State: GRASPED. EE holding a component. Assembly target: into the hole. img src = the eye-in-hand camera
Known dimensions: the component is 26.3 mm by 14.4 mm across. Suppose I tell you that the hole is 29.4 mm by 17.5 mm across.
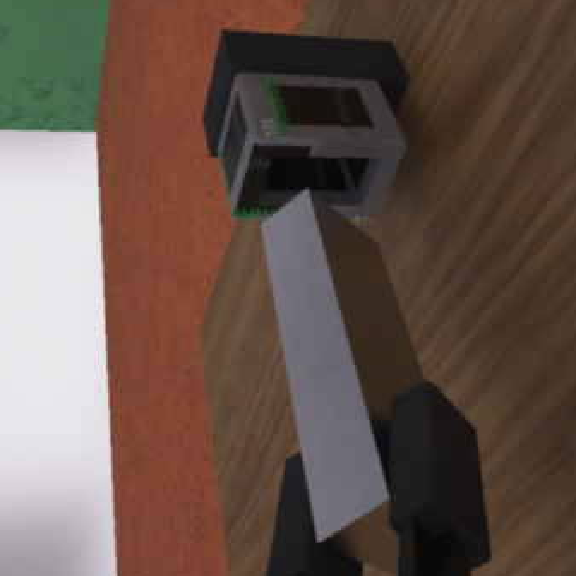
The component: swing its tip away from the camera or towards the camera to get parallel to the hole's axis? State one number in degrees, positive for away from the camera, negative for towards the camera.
-7
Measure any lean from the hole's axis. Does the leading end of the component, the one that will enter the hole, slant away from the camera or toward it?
away
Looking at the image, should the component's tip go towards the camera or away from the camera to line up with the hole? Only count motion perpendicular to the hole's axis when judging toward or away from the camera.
Away
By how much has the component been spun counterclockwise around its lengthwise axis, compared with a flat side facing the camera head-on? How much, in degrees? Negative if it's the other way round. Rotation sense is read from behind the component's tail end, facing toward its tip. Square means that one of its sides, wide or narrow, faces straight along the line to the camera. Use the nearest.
+29
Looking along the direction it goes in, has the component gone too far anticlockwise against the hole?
No
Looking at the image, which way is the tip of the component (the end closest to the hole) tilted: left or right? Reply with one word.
right
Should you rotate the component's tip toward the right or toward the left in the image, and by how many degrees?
Toward the left, 2°
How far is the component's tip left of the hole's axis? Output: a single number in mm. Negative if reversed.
+4
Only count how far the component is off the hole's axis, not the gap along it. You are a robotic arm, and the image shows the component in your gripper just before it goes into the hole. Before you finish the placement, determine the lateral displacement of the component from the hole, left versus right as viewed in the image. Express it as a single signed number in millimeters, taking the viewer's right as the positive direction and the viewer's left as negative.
-4 mm
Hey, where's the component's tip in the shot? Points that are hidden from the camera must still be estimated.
(320, 233)
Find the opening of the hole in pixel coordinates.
(319, 181)
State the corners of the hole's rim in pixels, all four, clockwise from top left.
(271, 156), (381, 158), (362, 205), (257, 205)
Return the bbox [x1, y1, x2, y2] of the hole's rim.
[257, 156, 381, 205]
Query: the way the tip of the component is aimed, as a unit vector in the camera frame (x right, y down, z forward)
[-0.18, -0.55, 0.82]
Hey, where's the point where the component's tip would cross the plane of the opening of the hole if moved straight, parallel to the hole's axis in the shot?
(301, 172)
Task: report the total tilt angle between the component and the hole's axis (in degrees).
7 degrees
